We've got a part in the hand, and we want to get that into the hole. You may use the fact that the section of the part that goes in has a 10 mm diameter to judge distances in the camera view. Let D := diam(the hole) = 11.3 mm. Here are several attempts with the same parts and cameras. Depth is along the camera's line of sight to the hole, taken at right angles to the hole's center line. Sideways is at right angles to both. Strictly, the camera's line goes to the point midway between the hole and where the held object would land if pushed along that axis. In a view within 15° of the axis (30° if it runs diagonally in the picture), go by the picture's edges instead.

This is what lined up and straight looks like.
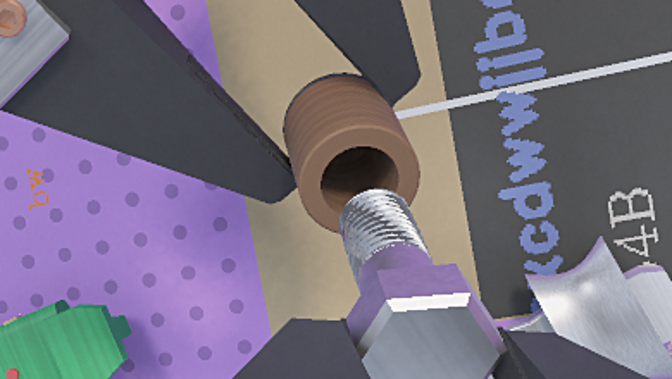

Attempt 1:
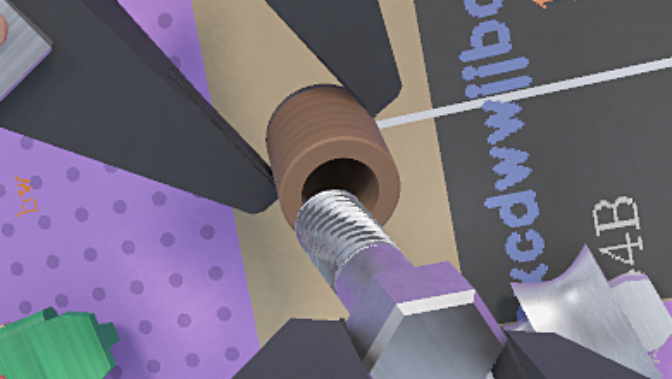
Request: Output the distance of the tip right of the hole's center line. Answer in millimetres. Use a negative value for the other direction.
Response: -2.8
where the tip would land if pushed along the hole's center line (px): (315, 182)

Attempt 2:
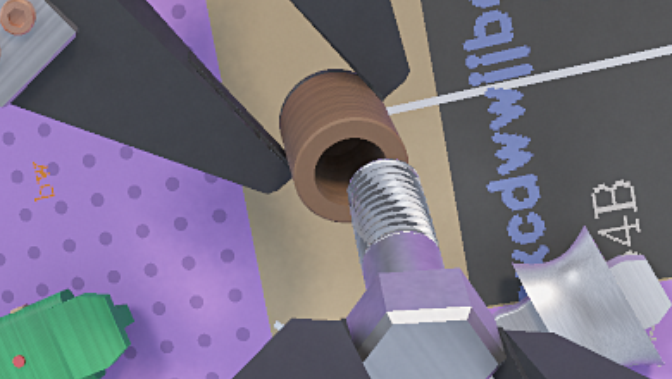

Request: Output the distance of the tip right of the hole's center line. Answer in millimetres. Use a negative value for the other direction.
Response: 3.3
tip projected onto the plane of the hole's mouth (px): (356, 124)

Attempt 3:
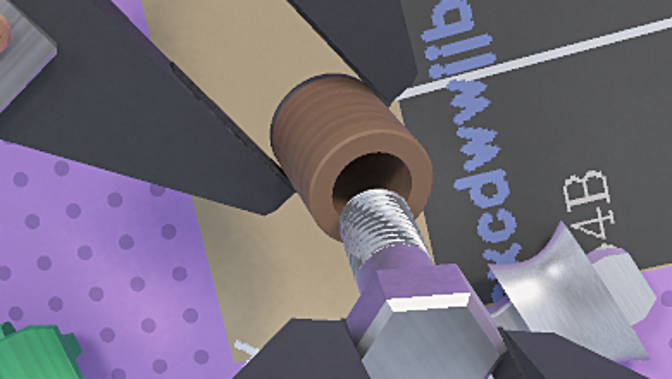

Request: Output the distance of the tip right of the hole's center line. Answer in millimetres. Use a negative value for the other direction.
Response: -2.1
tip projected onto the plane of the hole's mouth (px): (367, 210)
